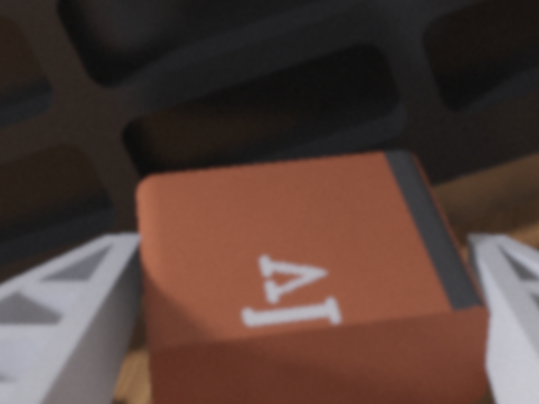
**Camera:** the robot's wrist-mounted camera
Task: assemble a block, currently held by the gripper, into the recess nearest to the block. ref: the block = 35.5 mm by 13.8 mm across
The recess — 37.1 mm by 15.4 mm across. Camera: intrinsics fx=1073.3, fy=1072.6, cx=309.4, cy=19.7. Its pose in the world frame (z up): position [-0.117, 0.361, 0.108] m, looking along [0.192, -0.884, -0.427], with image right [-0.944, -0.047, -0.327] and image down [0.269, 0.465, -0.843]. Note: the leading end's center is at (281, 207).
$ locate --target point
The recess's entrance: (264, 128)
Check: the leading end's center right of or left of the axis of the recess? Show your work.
Leading end at (281, 207), recess at (264, 128)
Gap along the axis ≈ 11.1 mm
Pushed straight in, it lands at (277, 159)
Its miss has a component of 11.3 px right
Scale that way ≈ 7.42 px/mm
Offset = 11.3 / 7.42 = 1.5 mm
Answer: right
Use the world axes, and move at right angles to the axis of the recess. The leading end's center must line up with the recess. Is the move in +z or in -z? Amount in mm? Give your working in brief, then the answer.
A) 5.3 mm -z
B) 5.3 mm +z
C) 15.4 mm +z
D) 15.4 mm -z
Move right ≈ -1.5 mm, along [-0.95, -0.11, -0.30]
Move away from the camera ≈ -5.1 mm, along [0.29, 0.03, -0.96]
z: -1.5 × -0.3 + -5.1 × -0.96 = 5.3 mm
Answer: B
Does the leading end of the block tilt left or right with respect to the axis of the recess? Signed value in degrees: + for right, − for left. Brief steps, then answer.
Leading end at (281, 207)
20 mm back along its center line: (309, 315)
If it were straight, that would be at (288, 314)
The difference has a component of 21.1 px right
At about 9.09 px/mm, that's 21.1 / 9.09 = 2.3 mm
Its tail end leans asin(2.3 / 20) = 7° that way, so its leading end points left
Answer: -7
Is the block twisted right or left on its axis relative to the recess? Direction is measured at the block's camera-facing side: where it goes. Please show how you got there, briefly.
Across its leading end, its midline runs from (139, 223) to (416, 193)
Matched to the recess, that would run from (150, 259) to (411, 156)
So it's rolled about 19° right
Answer: right
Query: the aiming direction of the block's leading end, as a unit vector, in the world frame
[0.22, -0.97, 0.05]
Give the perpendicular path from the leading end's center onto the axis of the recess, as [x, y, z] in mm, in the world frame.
[0.0, 0.0, 5.3]
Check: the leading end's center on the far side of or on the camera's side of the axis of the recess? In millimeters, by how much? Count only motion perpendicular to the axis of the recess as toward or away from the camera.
far side, 5.1 mm
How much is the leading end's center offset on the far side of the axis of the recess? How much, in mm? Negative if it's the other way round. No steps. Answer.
+5.1
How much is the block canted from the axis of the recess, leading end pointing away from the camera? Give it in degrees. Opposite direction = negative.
-1
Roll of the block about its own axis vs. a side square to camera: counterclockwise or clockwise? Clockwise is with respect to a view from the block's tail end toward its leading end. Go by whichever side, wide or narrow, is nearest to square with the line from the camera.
clockwise
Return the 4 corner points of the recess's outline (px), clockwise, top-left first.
(113, 125), (378, 36), (413, 131), (158, 214)
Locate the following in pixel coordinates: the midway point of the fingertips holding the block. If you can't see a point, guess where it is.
(305, 262)
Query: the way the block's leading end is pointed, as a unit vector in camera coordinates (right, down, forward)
[-0.18, -0.44, 0.88]
